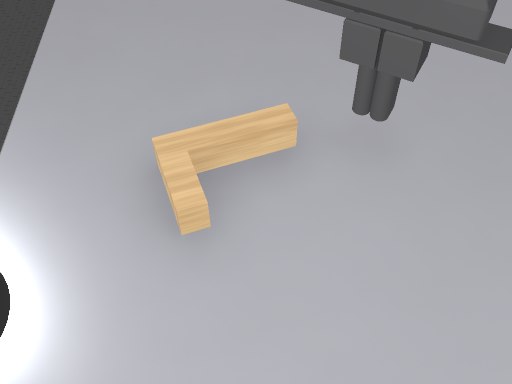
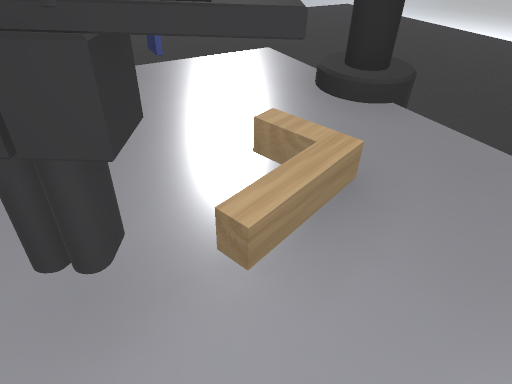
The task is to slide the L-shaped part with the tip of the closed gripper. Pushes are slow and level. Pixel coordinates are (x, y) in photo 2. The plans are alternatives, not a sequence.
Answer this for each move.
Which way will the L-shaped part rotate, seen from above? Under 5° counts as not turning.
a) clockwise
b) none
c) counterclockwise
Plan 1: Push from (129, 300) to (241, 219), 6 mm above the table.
b
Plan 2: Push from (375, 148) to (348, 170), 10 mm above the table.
a
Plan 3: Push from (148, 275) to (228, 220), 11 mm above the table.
b
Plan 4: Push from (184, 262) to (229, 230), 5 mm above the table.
b
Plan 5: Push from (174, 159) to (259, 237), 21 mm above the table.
c
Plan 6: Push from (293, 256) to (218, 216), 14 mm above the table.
a
